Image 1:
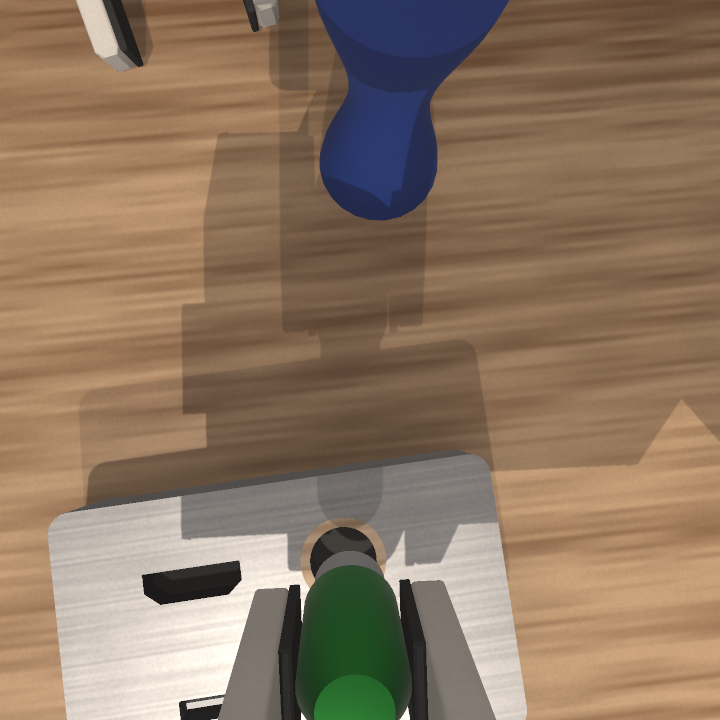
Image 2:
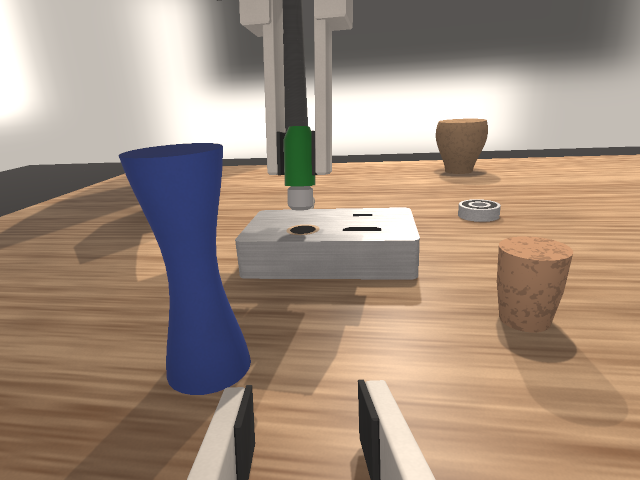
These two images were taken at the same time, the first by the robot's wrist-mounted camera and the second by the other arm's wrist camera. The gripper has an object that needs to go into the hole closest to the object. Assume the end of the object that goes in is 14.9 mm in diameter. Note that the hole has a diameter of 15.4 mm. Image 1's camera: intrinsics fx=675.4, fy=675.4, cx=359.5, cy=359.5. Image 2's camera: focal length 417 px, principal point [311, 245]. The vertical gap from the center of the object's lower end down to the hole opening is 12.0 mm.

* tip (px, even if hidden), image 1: [349, 581]
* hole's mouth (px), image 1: [343, 560]
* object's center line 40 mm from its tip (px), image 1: [353, 686]
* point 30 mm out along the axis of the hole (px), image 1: [344, 595]
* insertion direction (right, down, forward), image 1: [-0.03, 0.08, 1.00]
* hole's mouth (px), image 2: [303, 229]
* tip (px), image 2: [300, 209]
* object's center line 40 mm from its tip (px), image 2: [299, 139]
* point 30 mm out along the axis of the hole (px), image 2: [299, 179]
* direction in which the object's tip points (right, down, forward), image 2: [0.01, 0.98, 0.21]
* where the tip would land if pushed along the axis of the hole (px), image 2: [301, 228]
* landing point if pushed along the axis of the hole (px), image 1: [348, 568]
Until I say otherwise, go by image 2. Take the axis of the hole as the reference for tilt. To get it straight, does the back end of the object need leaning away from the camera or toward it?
Toward the camera
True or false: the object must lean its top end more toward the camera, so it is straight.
True
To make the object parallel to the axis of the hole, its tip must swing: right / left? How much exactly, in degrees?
right, 3°
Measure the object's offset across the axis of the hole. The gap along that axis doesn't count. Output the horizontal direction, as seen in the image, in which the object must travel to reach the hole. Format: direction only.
right
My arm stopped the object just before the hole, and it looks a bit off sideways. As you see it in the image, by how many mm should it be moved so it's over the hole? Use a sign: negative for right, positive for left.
-0.6 mm
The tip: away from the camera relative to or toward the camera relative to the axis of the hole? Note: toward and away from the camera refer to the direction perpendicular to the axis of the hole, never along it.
away
